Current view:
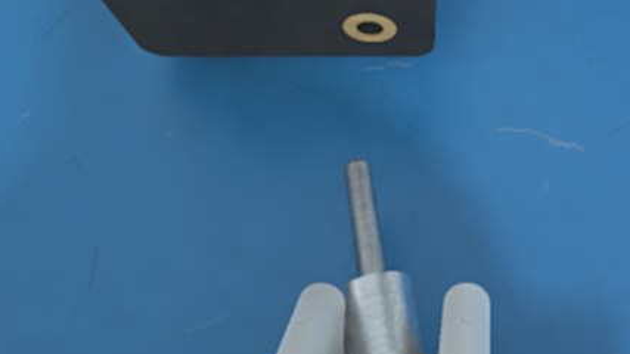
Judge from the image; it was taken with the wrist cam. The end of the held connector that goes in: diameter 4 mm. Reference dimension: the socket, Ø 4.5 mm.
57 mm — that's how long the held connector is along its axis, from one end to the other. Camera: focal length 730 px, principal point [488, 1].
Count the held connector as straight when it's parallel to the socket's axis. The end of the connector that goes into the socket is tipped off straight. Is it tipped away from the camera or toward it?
away
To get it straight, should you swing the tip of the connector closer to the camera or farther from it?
closer
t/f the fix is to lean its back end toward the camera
false
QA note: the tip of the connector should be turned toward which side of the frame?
Right
